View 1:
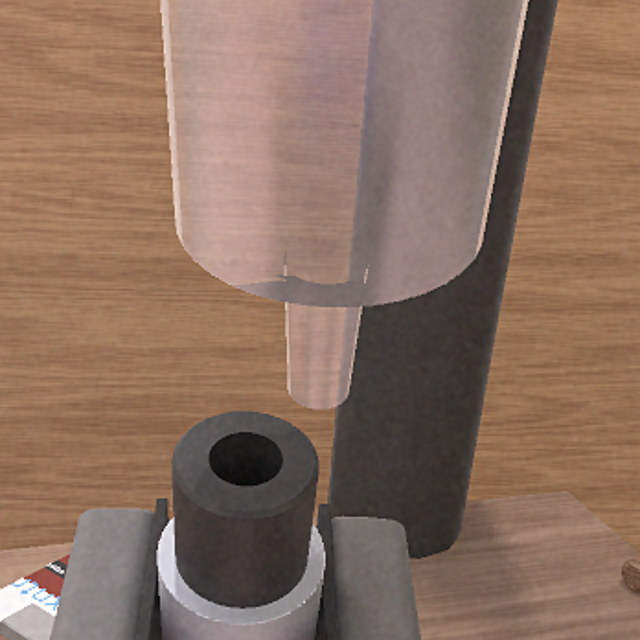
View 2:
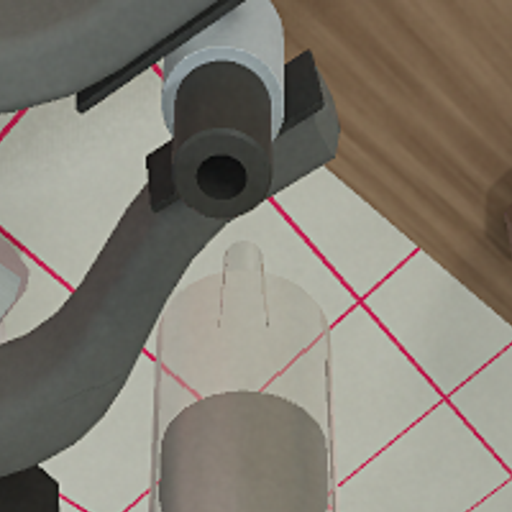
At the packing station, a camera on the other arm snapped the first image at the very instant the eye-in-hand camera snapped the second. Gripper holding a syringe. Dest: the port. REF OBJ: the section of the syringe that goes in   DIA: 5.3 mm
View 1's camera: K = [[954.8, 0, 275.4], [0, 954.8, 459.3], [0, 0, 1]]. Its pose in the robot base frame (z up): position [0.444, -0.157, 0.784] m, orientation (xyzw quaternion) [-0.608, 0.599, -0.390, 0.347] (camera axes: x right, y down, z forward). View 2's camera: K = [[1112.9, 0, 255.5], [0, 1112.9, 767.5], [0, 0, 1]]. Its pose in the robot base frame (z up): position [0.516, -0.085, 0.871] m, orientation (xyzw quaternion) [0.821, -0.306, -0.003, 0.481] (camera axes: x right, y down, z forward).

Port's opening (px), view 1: (245, 458)
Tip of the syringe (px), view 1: (318, 389)
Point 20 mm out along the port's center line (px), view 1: (255, 231)
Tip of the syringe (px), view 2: (243, 257)
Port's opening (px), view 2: (221, 177)
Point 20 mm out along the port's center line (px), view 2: (219, 310)
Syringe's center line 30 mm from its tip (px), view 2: (244, 461)
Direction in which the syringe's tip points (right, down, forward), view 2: [-0.01, -0.89, 0.46]
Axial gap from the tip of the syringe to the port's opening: 0.74 cm
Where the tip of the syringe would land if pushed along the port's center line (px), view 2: (243, 211)
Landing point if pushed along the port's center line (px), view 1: (310, 461)
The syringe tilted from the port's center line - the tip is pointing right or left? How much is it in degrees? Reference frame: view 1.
Right, 2°
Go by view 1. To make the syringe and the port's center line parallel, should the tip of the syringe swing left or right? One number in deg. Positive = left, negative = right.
+2
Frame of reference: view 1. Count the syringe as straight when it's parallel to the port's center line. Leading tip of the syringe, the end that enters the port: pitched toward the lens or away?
Toward the lens
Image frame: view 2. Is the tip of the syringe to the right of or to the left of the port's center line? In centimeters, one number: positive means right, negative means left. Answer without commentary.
+0.25
